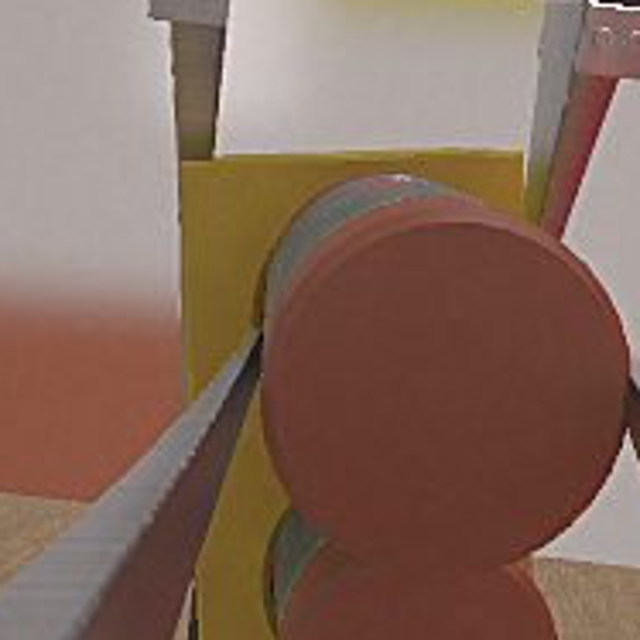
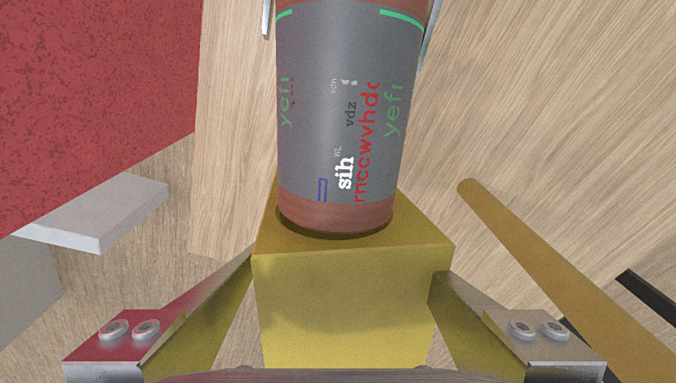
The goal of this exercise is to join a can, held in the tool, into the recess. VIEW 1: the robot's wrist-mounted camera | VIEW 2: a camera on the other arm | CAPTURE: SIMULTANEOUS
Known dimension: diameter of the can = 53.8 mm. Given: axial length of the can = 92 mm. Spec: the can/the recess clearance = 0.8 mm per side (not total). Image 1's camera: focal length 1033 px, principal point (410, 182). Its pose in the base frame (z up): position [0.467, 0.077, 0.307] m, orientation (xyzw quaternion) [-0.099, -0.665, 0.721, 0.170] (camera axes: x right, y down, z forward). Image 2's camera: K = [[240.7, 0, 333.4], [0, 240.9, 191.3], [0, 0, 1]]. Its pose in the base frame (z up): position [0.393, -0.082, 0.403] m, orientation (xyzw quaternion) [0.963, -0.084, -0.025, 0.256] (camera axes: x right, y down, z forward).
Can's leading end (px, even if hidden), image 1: (385, 288)
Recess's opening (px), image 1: (381, 313)
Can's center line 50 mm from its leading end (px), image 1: (413, 334)
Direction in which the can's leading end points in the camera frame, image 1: [-0.13, -0.07, 0.99]
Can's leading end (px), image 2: (335, 206)
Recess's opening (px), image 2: (334, 207)
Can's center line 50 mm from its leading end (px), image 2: (343, 96)
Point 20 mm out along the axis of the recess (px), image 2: (335, 170)
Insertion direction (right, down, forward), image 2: [-0.02, 0.92, 0.39]
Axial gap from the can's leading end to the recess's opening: 3.4 mm
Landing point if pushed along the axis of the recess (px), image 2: (334, 213)
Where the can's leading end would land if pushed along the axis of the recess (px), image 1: (382, 286)
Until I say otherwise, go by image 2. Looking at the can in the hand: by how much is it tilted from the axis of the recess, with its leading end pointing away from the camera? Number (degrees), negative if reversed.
-1
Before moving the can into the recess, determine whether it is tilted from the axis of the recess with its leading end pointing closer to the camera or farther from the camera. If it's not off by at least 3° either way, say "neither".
neither
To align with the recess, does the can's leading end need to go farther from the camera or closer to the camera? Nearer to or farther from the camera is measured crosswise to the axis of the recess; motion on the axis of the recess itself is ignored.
Farther
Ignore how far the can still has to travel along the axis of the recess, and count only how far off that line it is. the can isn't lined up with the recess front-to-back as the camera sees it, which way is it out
forward, toward the camera
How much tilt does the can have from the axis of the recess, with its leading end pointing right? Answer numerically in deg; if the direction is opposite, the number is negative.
-3
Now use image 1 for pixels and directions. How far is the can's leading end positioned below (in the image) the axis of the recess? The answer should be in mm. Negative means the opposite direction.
-6.4
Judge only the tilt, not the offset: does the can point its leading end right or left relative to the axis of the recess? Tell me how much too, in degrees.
Right, 3°
